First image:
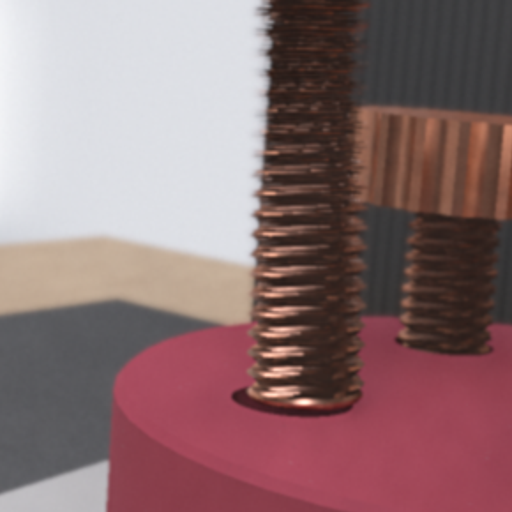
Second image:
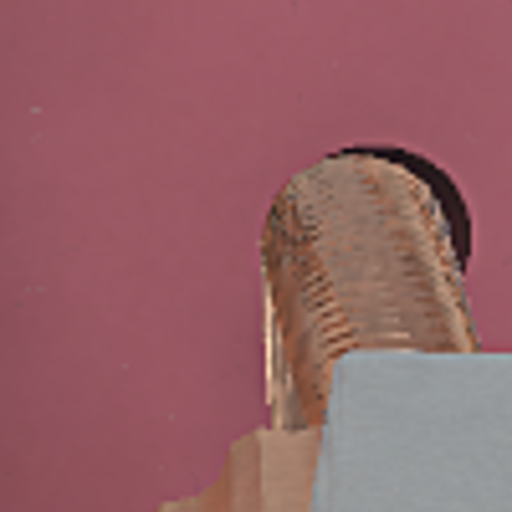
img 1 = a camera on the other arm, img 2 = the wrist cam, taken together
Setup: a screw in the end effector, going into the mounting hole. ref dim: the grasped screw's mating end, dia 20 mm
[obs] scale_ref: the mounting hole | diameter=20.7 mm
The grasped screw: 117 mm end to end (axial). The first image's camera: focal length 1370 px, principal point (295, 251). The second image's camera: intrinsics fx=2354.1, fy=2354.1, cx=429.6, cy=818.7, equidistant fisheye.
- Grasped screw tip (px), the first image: (305, 397)
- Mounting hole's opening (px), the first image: (292, 400)
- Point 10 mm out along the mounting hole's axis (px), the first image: (296, 342)
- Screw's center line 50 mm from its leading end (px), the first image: (310, 98)
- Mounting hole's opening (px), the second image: (374, 237)
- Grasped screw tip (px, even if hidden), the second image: (353, 238)
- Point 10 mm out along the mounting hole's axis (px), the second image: (374, 267)
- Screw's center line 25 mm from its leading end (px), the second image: (367, 321)
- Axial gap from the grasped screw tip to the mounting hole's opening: 0.08 cm
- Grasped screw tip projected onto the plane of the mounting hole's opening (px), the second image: (353, 236)
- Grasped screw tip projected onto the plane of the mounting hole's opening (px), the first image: (305, 402)
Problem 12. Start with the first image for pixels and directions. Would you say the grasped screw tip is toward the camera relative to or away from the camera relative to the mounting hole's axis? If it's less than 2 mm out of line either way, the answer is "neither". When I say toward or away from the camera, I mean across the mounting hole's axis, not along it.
neither
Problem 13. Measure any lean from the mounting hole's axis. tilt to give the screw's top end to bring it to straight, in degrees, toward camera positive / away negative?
+2°
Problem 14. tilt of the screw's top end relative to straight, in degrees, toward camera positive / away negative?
-2°
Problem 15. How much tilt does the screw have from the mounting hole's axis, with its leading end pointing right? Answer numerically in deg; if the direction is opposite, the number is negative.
4
